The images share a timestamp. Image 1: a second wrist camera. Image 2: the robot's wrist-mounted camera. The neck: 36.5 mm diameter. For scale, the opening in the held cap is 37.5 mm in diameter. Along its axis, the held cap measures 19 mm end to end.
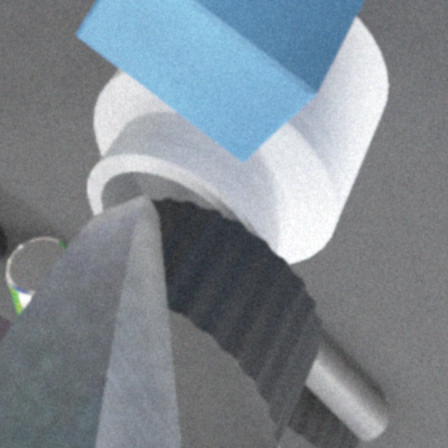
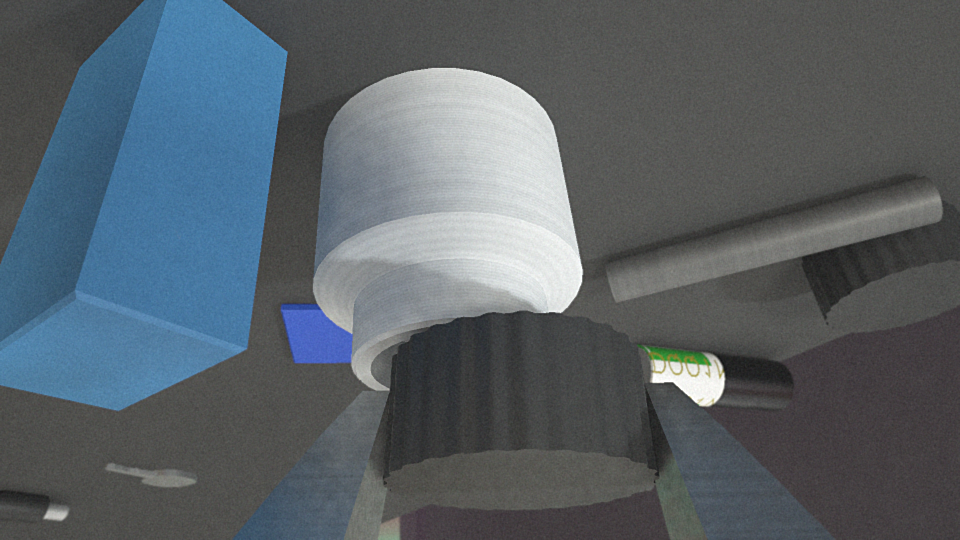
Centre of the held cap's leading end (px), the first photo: [212, 288]
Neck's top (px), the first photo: [172, 232]
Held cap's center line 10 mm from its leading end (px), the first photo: [185, 333]
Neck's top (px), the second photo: [454, 367]
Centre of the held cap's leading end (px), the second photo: [514, 367]
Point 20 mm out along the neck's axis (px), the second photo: [461, 482]
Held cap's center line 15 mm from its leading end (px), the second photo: [518, 456]
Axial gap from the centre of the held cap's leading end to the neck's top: 3 mm
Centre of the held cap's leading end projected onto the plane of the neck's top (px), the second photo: [513, 351]
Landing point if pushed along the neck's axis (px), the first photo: [218, 275]

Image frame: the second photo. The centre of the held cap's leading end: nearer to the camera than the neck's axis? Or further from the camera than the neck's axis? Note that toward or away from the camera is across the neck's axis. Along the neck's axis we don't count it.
Nearer

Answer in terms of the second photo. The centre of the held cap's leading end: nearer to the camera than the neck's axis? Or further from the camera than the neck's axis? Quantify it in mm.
Nearer, 5 mm

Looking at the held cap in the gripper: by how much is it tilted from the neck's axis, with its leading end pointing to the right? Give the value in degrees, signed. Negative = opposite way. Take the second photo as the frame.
4.1

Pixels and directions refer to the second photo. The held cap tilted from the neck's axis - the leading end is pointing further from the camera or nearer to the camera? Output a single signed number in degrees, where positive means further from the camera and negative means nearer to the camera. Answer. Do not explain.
0.0

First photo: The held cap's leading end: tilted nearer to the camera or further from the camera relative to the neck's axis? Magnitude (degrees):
Further, 2.8°

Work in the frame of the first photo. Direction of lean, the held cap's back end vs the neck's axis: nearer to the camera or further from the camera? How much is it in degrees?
Nearer, 2.8°
